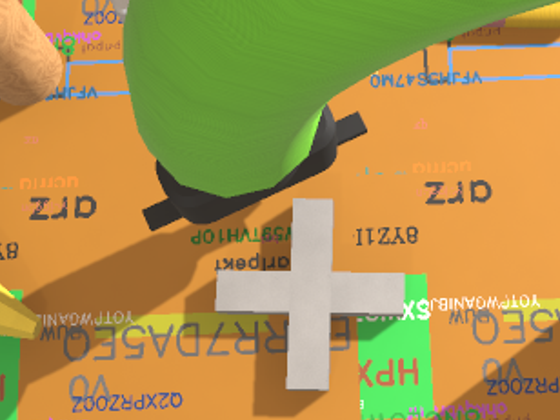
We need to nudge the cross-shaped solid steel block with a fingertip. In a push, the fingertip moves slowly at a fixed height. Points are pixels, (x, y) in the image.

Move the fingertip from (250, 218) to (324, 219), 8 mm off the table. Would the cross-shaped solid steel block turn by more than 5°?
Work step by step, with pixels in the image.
In the image, it goes mostly right.
The center of mass is at (310, 293).
The push's line passes above the center of mass.
Pushing right, above the center of mass, turns it clockwise.
Answer: Yes
